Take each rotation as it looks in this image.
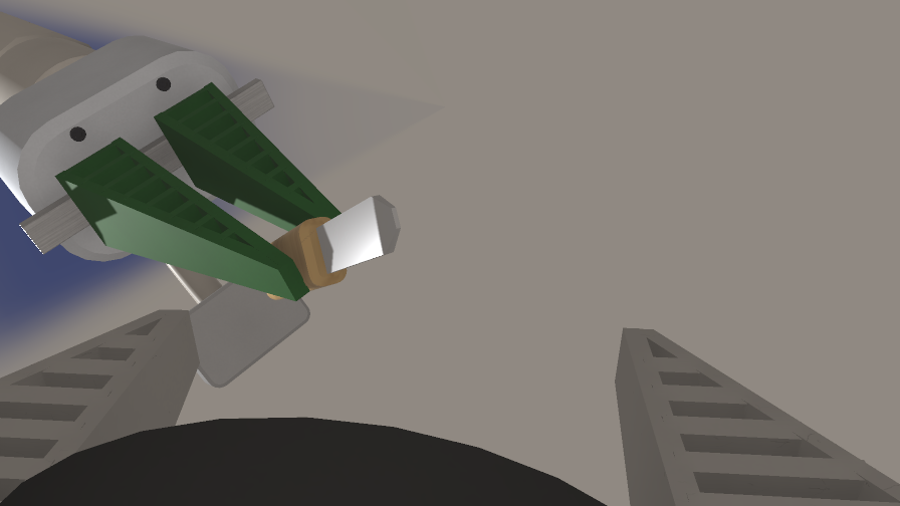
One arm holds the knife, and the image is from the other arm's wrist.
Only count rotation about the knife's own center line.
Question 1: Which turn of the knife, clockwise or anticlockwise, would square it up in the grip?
Anticlockwise
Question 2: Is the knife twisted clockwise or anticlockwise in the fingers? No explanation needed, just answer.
Clockwise
